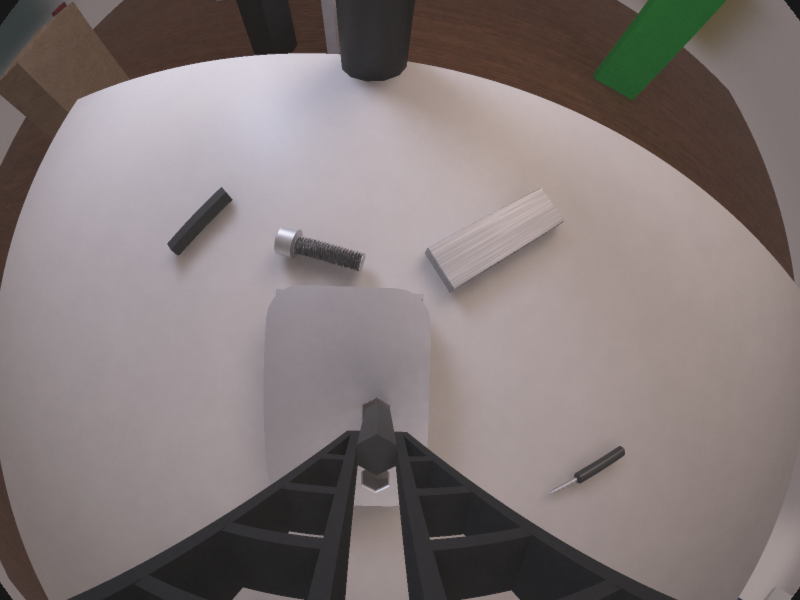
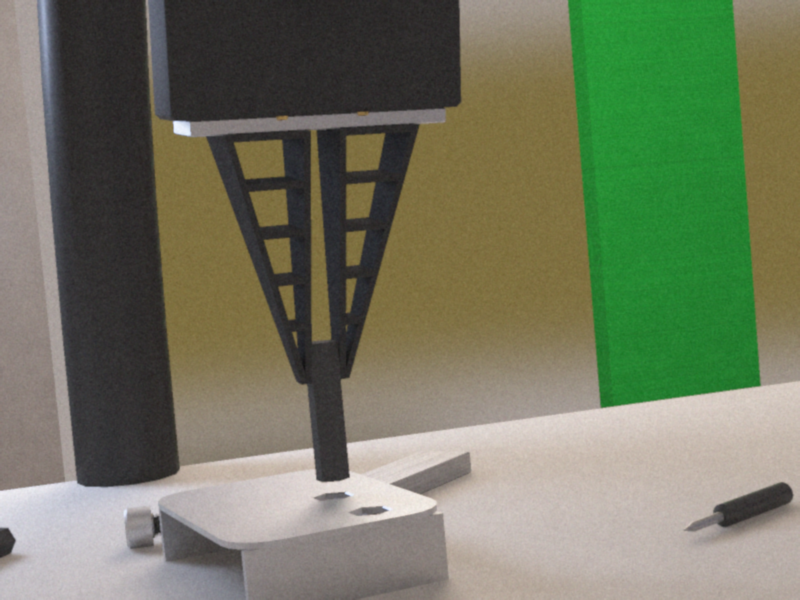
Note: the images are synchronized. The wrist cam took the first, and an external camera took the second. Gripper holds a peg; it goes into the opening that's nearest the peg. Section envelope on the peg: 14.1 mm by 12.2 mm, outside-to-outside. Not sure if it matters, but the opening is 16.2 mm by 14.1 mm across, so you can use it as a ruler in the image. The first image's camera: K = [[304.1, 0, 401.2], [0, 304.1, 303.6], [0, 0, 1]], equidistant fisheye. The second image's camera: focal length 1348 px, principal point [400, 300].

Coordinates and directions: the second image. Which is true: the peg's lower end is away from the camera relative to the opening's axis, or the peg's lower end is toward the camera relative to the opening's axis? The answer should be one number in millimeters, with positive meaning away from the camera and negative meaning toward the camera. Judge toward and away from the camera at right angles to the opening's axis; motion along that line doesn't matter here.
0.4

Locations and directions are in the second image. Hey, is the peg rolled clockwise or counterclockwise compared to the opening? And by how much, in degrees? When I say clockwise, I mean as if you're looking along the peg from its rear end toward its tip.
0 degrees

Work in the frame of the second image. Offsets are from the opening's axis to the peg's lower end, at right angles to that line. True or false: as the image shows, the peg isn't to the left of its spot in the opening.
True

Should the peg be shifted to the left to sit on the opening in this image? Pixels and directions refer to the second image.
Yes
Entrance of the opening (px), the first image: [376, 413]
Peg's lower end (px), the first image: [377, 416]
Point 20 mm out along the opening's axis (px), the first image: [375, 422]
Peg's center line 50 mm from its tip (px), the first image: [376, 448]
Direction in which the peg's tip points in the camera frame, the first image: [-0.07, 0.15, 0.99]
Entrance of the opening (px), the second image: [333, 496]
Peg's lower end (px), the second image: [333, 478]
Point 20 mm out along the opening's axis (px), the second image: [328, 448]
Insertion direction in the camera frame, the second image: [0.09, 0.99, 0.06]
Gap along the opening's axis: 7.1 mm
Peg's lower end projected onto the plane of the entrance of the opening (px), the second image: [334, 496]
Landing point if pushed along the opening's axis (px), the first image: [377, 413]

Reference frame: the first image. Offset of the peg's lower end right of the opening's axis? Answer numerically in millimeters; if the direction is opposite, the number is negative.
0.7

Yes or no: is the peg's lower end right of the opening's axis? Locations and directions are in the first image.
Yes
